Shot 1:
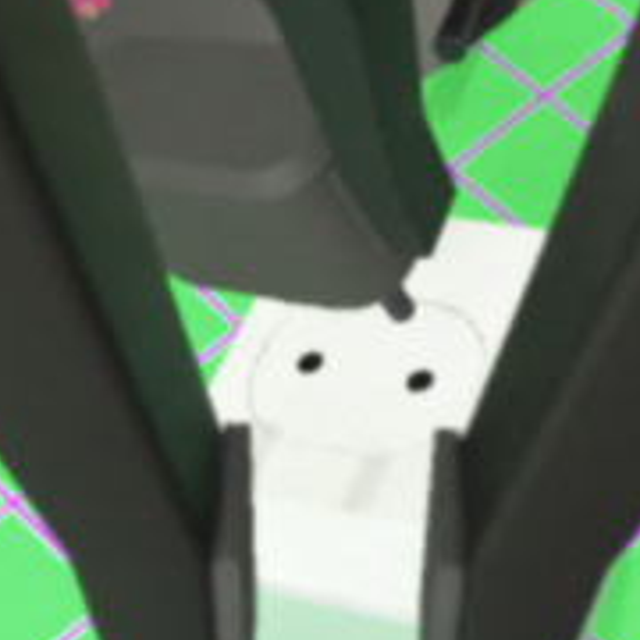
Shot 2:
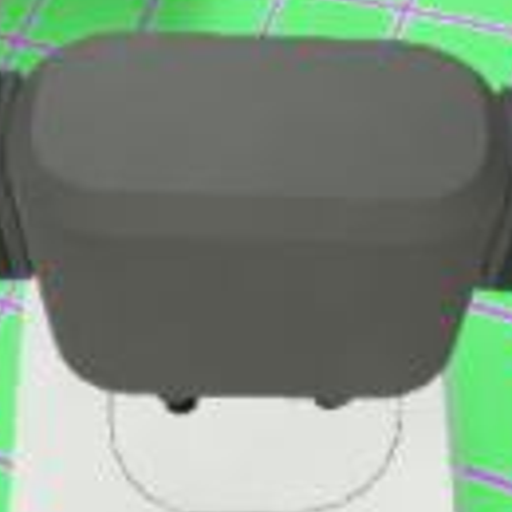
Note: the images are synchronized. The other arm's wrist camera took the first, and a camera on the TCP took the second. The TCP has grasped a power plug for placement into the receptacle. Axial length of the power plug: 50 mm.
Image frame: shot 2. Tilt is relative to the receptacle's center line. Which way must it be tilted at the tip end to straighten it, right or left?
right
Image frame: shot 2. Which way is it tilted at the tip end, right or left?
left
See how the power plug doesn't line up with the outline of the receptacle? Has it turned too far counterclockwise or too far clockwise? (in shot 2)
clockwise
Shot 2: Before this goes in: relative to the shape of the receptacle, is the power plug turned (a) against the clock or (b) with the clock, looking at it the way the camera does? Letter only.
b
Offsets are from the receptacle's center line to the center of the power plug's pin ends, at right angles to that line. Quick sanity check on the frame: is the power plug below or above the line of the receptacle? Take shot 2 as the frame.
Below
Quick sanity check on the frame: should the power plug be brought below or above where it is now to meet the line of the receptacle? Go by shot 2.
Above
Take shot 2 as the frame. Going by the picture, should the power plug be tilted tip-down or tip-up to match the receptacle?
tip-up
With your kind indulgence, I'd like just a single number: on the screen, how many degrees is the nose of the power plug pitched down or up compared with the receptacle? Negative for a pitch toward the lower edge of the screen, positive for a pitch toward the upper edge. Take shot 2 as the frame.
-11.5°
